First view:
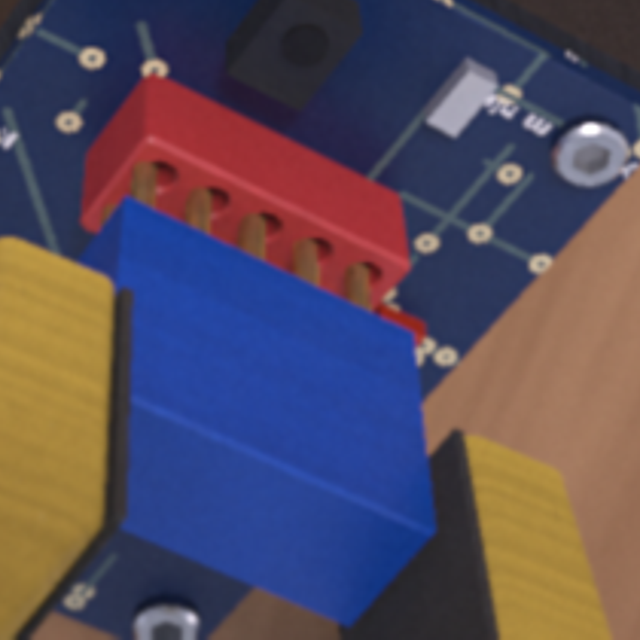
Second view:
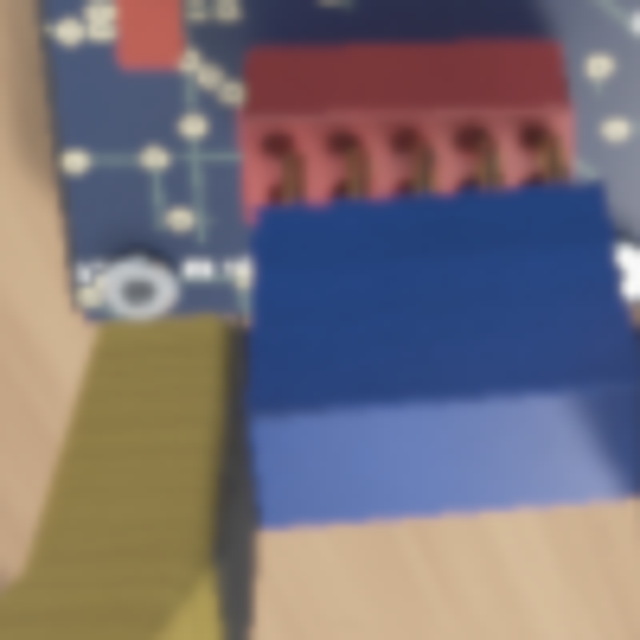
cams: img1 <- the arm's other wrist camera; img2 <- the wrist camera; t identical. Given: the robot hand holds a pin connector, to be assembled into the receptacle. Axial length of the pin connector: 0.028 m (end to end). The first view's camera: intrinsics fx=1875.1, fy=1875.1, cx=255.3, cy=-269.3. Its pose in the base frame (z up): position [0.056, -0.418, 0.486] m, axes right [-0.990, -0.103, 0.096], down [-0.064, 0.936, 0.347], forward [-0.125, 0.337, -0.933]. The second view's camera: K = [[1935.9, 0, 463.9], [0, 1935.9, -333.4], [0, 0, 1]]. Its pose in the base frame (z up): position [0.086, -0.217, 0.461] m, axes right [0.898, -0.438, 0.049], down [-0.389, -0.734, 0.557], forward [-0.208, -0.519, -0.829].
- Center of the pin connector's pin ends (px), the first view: (236,243)
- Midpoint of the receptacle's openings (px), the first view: (247,247)
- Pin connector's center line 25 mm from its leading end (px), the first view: (233,481)
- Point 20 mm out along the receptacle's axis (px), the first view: (254,435)
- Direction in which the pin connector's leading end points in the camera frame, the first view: [0.00, -0.43, 0.90]
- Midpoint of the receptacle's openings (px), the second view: (408,169)
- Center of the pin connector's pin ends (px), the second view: (424,176)
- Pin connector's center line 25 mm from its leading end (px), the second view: (448,427)
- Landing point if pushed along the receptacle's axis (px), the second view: (424,171)
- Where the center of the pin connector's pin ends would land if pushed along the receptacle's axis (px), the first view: (236,239)
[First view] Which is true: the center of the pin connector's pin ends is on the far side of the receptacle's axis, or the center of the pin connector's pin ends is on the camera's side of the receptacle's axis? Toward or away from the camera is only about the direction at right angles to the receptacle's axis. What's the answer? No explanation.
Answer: Camera's side
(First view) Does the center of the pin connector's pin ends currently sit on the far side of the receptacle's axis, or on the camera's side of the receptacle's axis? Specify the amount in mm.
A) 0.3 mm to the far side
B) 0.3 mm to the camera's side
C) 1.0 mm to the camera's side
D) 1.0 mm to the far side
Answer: C
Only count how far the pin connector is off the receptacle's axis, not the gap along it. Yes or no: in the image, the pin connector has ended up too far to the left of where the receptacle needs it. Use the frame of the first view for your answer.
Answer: Yes
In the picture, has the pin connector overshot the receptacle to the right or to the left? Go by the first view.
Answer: It has overshot to the left.
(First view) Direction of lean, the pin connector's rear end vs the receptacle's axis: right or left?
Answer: Left
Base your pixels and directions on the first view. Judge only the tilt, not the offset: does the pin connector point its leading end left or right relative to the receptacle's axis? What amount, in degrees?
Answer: Right, 2°
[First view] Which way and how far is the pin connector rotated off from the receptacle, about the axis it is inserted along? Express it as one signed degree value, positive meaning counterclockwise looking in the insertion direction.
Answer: +2°
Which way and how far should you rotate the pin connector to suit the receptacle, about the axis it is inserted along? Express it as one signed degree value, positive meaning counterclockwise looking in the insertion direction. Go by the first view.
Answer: -2°
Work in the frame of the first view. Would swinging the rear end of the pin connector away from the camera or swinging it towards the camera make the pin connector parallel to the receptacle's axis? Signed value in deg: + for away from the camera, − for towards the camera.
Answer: 1
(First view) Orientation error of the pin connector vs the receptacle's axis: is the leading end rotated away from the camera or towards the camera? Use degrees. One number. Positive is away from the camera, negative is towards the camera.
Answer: 1
